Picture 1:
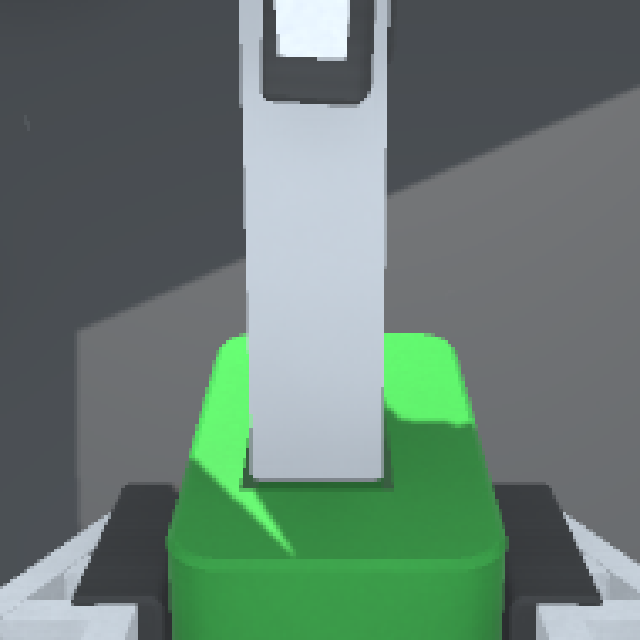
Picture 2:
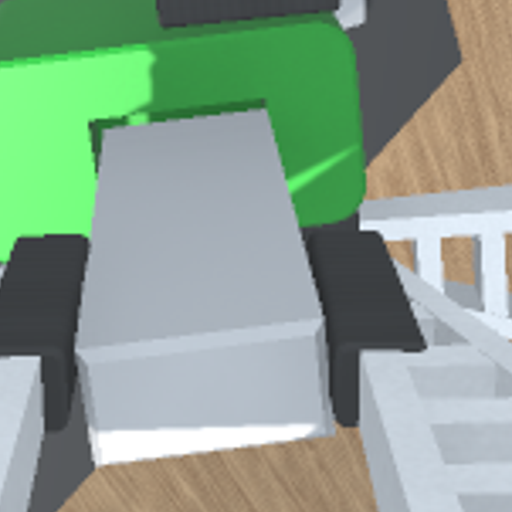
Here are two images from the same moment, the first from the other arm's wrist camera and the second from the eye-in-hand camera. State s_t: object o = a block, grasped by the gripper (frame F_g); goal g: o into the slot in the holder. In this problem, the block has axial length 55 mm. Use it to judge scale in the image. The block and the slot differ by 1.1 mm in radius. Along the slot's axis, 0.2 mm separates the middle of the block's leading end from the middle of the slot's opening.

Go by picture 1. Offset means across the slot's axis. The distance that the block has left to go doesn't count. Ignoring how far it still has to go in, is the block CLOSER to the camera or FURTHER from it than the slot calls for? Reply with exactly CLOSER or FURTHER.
CLOSER
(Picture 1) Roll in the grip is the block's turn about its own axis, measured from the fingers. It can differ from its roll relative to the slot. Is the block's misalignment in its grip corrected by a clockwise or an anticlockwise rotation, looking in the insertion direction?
Clockwise
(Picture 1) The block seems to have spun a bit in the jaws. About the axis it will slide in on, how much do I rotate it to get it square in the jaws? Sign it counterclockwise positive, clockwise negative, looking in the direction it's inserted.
-6°
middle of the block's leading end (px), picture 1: (318, 436)
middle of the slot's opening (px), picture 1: (318, 433)
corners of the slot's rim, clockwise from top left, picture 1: (257, 386), (383, 386), (393, 489), (239, 489)
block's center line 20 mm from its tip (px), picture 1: (317, 238)
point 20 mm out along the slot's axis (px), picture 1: (317, 237)
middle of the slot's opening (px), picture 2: (183, 158)
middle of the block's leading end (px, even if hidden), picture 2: (190, 157)
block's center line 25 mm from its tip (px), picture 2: (196, 241)
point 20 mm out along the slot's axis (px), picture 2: (186, 222)
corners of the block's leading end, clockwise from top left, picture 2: (112, 132), (259, 113), (266, 182), (123, 200)
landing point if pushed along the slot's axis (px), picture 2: (190, 157)
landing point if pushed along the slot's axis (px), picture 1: (318, 437)
